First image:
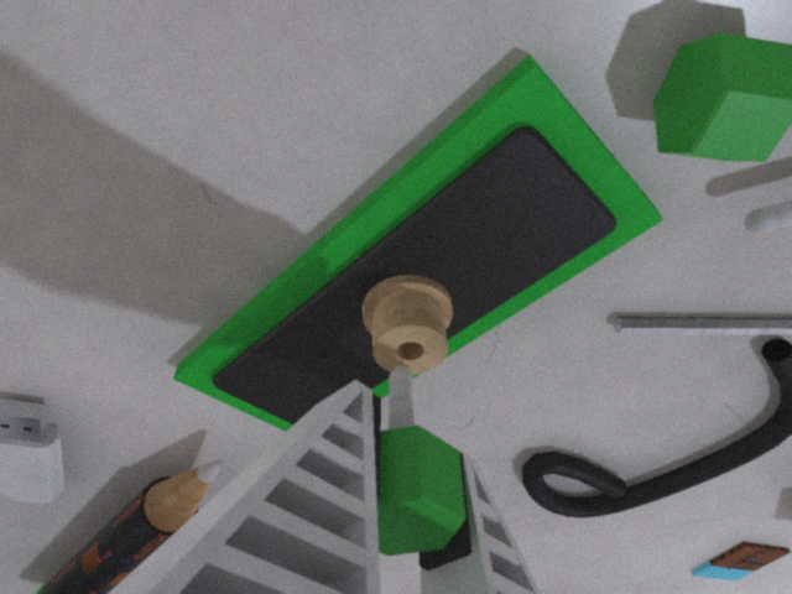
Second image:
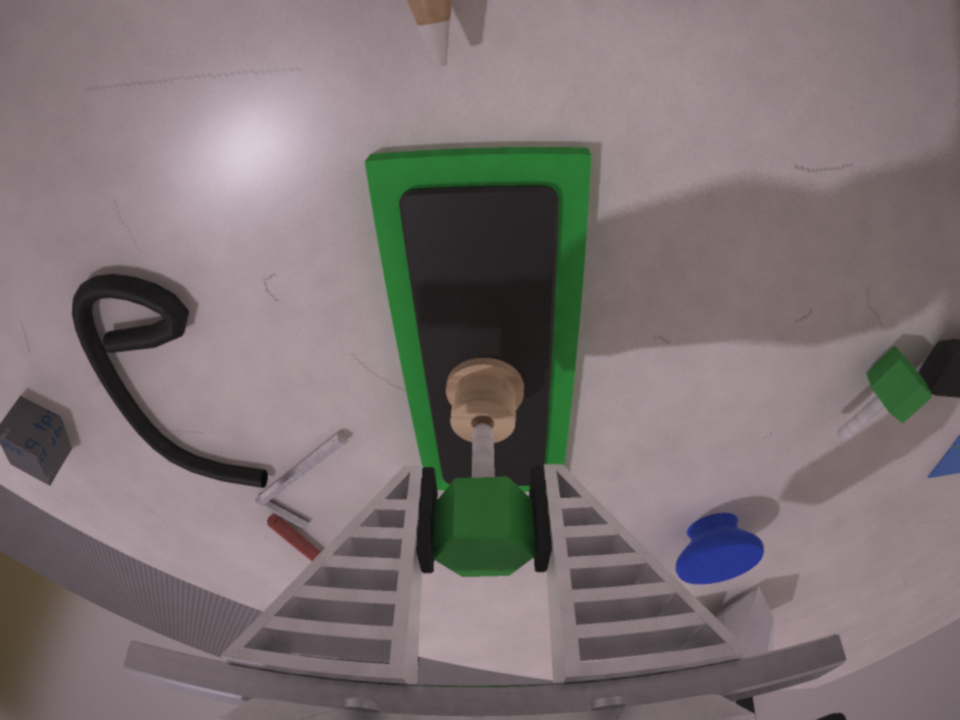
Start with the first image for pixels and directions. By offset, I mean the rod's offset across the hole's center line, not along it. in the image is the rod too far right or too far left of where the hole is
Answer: too far left

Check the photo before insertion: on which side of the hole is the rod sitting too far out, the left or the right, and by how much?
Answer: The left, 2.1 mm

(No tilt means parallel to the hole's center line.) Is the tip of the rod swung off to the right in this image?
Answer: Yes.

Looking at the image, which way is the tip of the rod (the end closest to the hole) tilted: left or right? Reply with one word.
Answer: right

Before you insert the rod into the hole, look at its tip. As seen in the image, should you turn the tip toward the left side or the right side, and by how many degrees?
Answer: The left side, 1.9 degrees

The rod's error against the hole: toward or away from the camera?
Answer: Away

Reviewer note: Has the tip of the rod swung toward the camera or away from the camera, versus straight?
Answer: The tip has swung 2.7° away from the camera.

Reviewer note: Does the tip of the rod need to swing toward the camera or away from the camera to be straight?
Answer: The tip needs to swing 2.7° toward the camera.
